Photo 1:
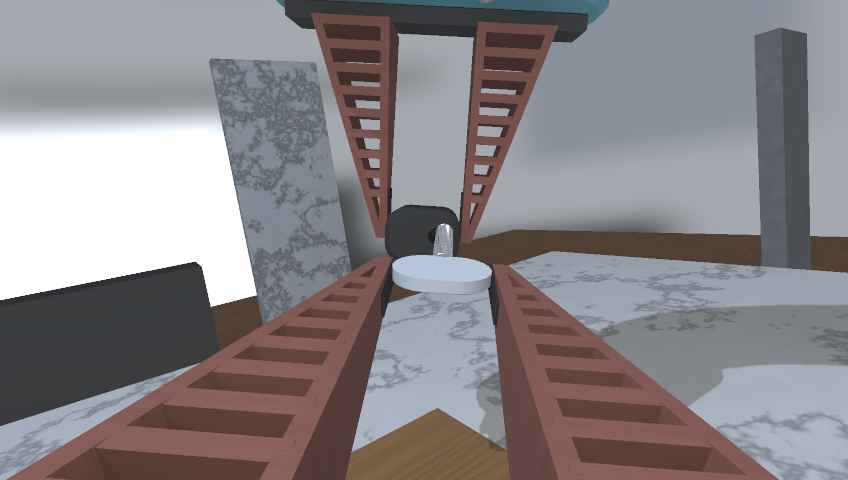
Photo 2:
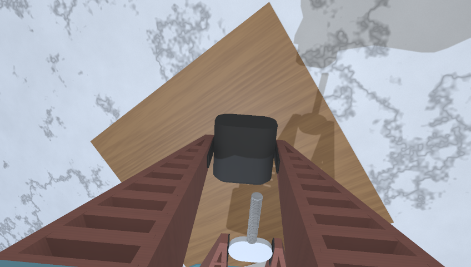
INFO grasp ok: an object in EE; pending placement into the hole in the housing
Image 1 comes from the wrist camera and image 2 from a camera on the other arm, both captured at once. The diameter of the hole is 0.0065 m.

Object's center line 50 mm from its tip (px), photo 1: (440, 285)
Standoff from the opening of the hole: 9 mm
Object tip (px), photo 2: (257, 195)
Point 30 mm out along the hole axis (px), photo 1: (434, 248)
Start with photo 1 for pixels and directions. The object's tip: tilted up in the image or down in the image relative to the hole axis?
Up
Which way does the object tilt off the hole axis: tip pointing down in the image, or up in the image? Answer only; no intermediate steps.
Up
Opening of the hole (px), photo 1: (436, 236)
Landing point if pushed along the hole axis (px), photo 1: (444, 228)
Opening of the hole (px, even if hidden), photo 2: (253, 176)
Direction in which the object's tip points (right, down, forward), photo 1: [0.05, -0.28, 0.96]
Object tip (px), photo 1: (444, 231)
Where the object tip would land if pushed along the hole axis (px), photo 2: (258, 180)
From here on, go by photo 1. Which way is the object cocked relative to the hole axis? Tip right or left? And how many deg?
Right, 1 degree
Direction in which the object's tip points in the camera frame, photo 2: [0.06, -0.88, -0.47]
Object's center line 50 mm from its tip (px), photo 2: (249, 257)
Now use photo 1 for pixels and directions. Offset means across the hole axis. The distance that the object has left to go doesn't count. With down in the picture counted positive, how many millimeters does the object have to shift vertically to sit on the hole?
3 mm
